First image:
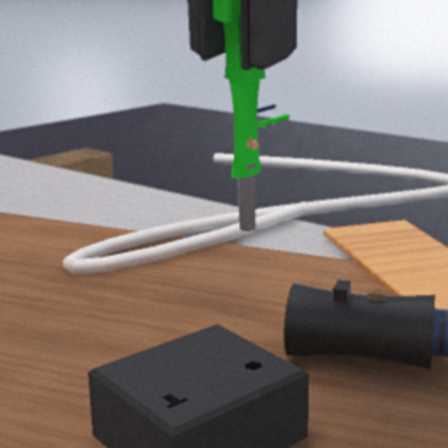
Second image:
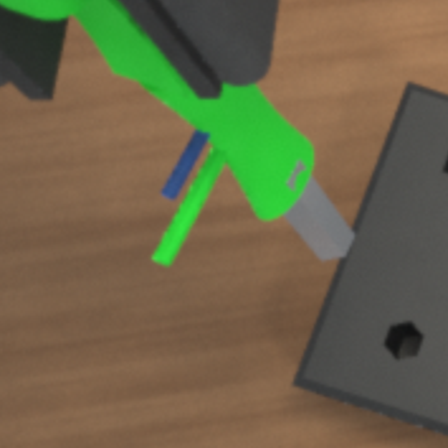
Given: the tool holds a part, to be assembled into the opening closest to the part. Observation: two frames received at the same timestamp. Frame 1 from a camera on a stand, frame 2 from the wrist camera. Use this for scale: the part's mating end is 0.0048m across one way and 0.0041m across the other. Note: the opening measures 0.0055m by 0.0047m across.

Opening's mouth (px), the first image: x=253, y=365
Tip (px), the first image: x=247, y=227
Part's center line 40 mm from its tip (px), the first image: x=245, y=78
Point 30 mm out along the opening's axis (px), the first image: x=252, y=265
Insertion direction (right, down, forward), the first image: [-0.02, 0.96, 0.27]
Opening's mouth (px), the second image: x=403, y=340
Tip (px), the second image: x=332, y=240
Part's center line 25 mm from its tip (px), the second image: x=248, y=133
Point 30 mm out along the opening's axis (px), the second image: x=371, y=311
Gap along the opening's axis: 43 mm
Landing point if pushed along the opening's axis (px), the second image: x=388, y=299
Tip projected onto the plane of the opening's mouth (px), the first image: x=249, y=376
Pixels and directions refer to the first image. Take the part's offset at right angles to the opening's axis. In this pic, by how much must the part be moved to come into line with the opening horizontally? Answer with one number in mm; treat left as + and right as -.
-1 mm
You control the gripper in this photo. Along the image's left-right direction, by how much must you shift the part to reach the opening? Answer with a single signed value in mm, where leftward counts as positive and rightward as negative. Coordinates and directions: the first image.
-1 mm
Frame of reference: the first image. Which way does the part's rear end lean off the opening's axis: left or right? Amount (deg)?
0 deg
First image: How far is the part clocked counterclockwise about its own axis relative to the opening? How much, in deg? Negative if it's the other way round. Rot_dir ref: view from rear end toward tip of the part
-3
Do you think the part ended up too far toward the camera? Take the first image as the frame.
Yes
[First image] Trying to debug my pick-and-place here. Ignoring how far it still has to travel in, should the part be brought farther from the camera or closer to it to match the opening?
Farther
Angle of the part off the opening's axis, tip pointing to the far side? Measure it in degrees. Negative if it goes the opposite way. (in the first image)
12
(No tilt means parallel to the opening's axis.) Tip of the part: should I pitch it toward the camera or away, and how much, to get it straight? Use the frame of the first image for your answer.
Toward, 12°
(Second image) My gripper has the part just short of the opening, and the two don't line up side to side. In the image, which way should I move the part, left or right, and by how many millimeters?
Right, 2 mm
